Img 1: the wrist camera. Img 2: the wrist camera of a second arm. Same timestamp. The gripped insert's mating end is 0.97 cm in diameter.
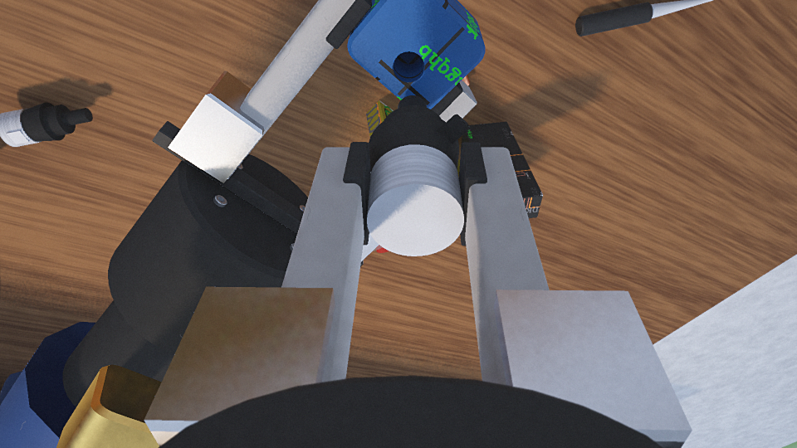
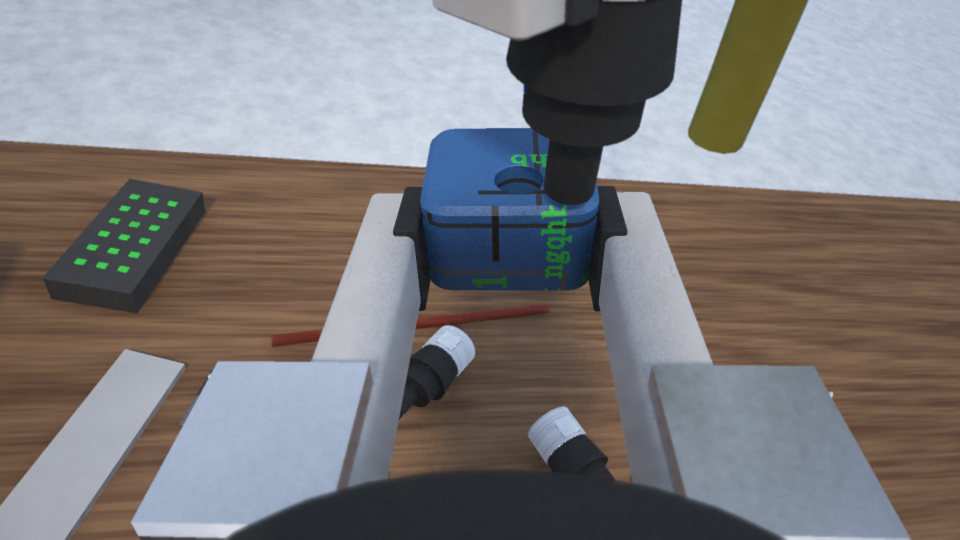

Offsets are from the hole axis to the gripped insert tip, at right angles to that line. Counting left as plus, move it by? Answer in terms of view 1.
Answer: 1.3 mm
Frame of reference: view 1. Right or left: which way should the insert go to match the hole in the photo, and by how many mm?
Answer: Left, 1.3 mm
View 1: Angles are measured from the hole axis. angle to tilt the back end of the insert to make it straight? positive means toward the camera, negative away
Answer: +4°
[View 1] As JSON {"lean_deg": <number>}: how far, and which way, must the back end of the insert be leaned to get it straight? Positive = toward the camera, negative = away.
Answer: {"lean_deg": 4}
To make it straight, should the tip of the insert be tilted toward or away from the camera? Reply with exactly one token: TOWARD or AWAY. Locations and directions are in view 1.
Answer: AWAY
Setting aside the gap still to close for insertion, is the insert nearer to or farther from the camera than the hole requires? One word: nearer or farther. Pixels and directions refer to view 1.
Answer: farther
